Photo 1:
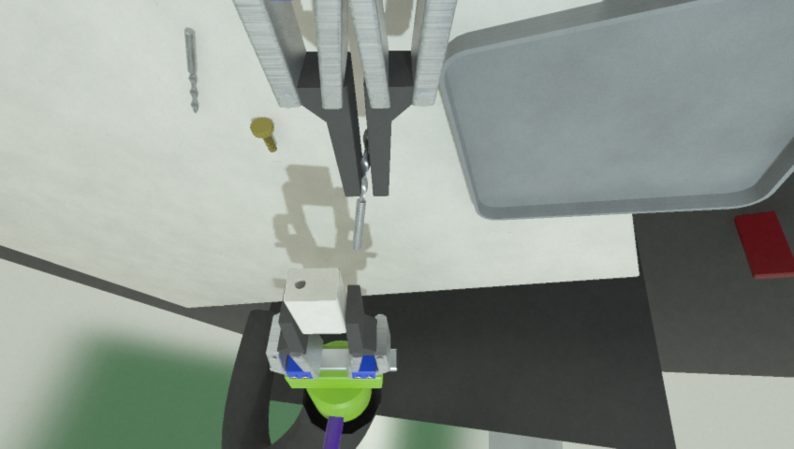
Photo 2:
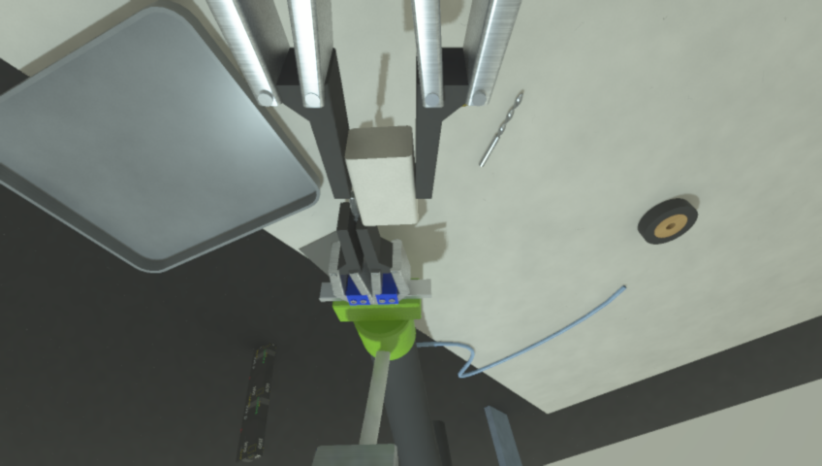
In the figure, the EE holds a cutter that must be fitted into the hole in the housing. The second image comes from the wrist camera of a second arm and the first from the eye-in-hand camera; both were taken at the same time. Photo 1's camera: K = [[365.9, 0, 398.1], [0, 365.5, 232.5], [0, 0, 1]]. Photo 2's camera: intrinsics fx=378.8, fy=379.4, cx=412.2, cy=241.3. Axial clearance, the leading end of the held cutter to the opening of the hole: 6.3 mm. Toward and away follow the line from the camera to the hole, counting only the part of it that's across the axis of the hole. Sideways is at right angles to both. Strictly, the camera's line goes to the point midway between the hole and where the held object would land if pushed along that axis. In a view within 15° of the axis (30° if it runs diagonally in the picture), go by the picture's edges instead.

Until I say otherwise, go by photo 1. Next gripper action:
Swing the cutter's back end 16 deg left and 19 deg towards the camera, pivoting on its leading end. Move the cutter 32.4 mm left and 6.6 mm towards the camera. Then guide it straight in.
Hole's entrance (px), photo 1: [300, 284]
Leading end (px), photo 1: [356, 248]
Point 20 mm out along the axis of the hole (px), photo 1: [290, 263]
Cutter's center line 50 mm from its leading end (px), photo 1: [366, 156]
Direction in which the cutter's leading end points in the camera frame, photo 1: [-0.14, 0.85, 0.51]
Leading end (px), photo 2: [352, 194]
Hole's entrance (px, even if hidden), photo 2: [403, 209]
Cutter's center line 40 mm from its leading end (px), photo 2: [356, 215]
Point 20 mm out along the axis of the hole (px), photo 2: [406, 233]
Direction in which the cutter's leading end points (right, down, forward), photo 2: [0.09, -0.22, -0.97]
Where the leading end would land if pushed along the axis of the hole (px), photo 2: [350, 186]
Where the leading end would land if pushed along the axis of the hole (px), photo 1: [357, 254]
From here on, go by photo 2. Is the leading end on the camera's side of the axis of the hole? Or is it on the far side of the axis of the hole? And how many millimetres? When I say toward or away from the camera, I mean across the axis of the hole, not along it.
Far side, 22.6 mm
